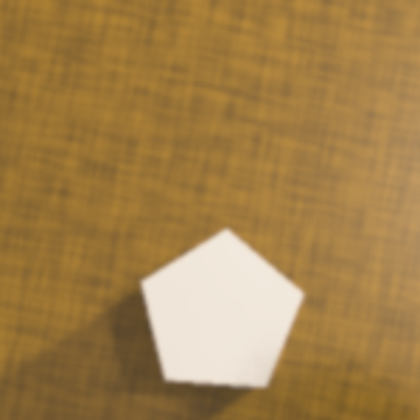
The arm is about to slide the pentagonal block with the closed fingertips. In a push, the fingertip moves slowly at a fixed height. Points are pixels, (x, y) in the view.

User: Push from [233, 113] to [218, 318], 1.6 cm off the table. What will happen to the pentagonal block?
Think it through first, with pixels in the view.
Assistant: In the view, it goes mostly down.
The center of mass is at [218, 315].
The push's line passes through the center of mass.
Pushing down, through the center of mass, slides it with almost no turn.
Answer: It slides along with almost no turn.
